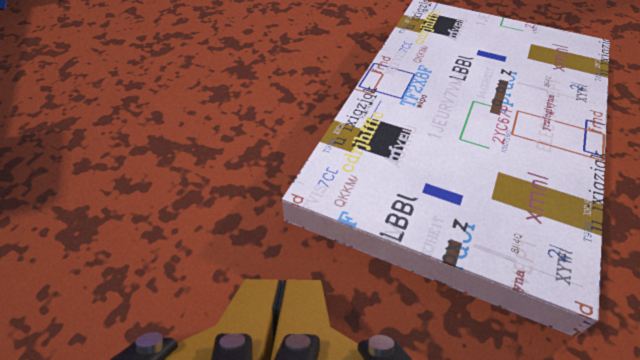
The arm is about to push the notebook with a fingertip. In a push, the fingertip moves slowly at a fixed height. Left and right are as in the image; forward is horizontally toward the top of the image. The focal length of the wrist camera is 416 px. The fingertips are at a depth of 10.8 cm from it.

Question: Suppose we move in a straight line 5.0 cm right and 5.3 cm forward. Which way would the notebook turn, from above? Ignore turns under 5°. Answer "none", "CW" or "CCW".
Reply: none

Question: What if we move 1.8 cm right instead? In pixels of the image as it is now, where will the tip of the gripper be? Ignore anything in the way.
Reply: (350, 301)
